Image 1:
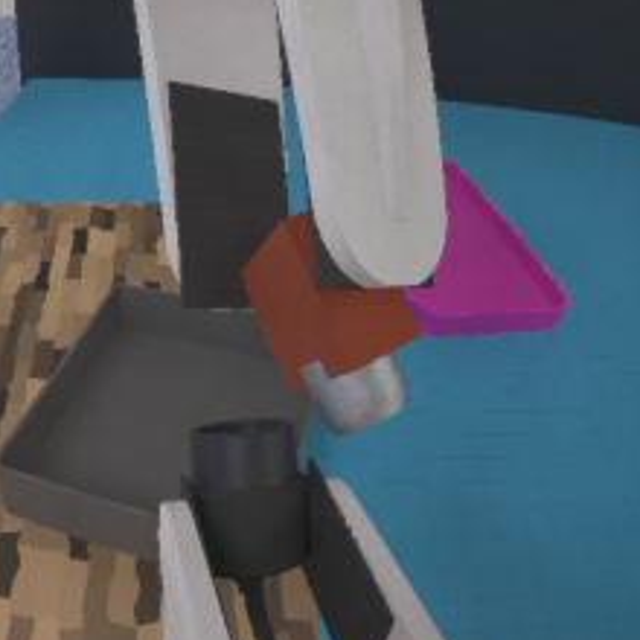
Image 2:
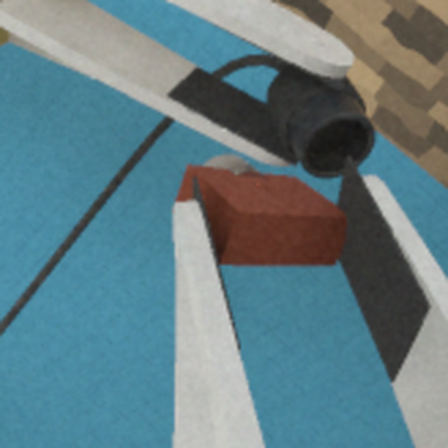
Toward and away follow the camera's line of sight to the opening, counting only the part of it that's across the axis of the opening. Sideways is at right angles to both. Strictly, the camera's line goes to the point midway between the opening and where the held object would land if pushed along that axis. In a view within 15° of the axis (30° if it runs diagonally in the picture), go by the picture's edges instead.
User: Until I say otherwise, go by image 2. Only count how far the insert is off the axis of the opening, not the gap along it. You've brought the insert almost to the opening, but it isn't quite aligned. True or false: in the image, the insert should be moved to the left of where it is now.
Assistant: False
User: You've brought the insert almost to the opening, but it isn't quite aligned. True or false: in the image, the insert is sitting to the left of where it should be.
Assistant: True
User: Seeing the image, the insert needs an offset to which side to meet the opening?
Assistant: The right
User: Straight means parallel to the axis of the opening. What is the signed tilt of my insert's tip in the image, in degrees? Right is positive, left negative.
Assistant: -19.3°
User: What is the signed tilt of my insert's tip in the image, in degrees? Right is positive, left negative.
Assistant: -19.3°
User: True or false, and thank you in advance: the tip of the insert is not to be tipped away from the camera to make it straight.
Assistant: True
